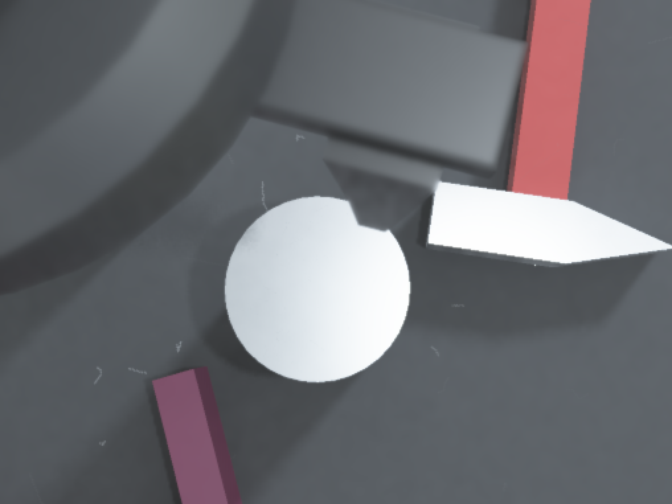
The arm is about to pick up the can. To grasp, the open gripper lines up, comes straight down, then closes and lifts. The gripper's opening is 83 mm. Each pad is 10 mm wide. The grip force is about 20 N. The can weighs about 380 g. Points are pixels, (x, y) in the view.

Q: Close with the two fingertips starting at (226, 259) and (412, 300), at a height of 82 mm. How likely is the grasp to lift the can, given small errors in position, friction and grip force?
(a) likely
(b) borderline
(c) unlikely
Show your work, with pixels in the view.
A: Way in: clear.
The fingers overlap it by 28 mm from their tips.
Width at the pads: 73 mm
Once gripped, the pads press on it head-on.
Weight: about 380 g
Center of mass: (325, 293), 5 mm horizontally from the middle of where it's gripped
The pads can hold that.
Answer: a
